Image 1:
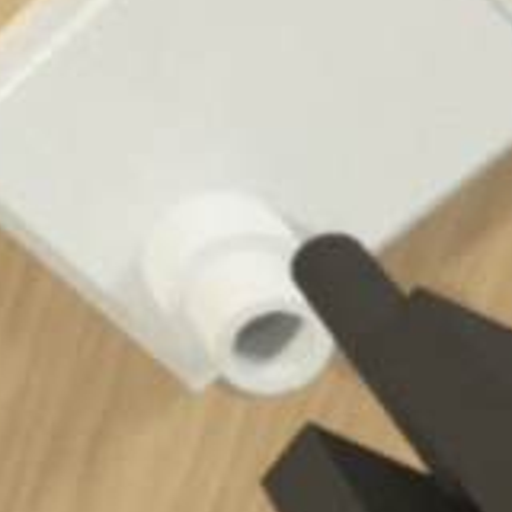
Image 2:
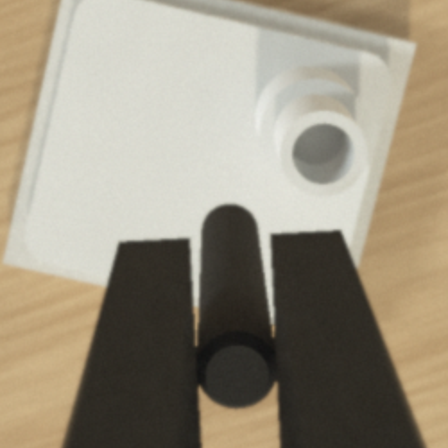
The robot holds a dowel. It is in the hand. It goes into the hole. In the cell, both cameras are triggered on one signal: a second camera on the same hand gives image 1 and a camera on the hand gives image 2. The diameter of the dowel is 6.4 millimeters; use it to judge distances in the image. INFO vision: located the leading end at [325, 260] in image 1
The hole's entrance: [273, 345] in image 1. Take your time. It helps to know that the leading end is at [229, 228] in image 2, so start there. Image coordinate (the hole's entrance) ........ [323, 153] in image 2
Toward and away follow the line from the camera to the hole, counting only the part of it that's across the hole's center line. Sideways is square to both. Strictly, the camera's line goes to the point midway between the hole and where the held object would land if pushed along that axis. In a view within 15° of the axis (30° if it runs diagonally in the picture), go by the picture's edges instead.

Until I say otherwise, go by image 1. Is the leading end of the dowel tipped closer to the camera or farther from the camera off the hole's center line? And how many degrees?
0°
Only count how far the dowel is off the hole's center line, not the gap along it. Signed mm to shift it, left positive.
7.7 mm
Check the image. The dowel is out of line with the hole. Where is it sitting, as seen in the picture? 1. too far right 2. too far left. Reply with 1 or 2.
1
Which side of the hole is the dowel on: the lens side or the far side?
the lens side
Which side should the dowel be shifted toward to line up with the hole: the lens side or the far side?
the far side
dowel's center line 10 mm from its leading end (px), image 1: [375, 325]
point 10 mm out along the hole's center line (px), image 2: [336, 182]
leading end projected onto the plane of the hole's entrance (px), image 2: [228, 205]
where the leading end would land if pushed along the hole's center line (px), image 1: [294, 221]
